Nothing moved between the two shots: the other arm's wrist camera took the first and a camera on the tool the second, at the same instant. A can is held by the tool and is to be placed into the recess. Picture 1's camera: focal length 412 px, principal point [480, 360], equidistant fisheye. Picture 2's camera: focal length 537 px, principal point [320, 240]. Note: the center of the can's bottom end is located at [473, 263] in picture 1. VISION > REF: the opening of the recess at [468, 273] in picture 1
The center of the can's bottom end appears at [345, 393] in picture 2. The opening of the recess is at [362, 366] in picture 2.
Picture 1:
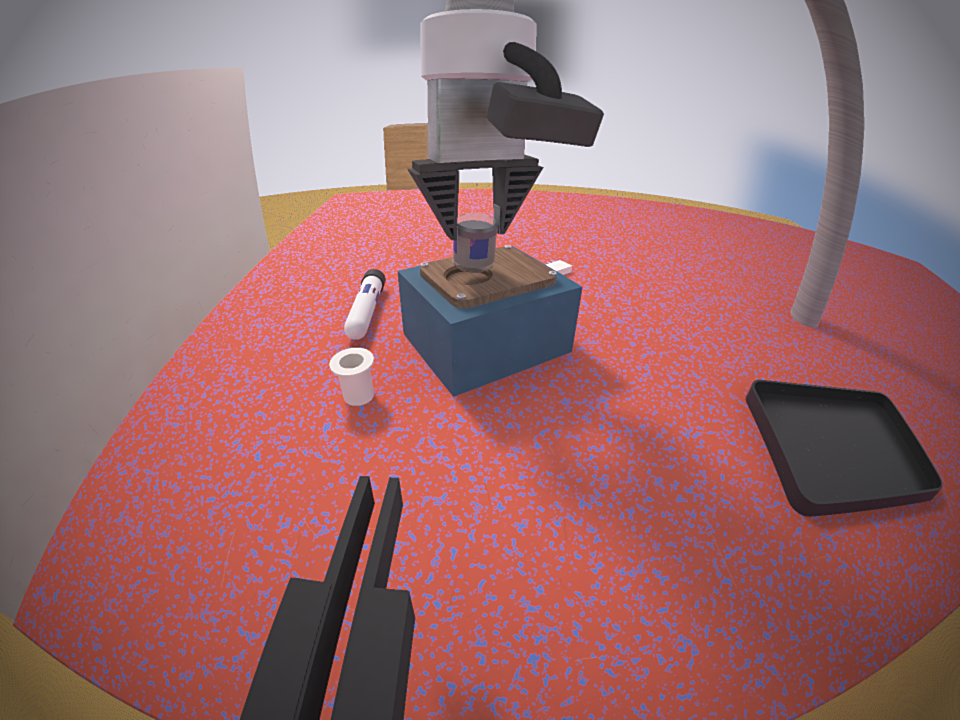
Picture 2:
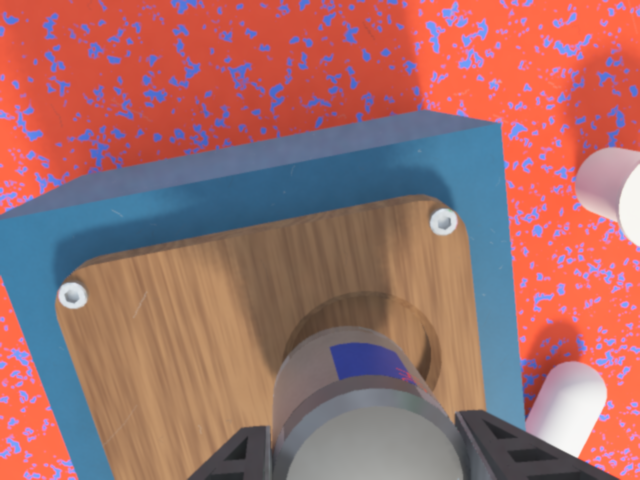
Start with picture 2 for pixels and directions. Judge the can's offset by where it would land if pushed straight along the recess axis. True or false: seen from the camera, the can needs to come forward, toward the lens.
True

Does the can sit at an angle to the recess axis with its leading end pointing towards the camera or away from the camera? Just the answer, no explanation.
Away

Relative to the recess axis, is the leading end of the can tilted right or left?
Left

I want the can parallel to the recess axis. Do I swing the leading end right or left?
Right
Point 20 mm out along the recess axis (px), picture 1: [468, 250]
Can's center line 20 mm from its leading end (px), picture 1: [474, 240]
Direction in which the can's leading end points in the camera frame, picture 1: [-0.06, 0.71, 0.70]
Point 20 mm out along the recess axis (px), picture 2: [377, 416]
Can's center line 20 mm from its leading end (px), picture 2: [358, 437]
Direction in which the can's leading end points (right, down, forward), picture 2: [-0.08, -0.14, 0.99]
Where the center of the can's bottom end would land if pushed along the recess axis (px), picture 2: [341, 375]
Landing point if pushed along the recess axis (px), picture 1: [473, 272]
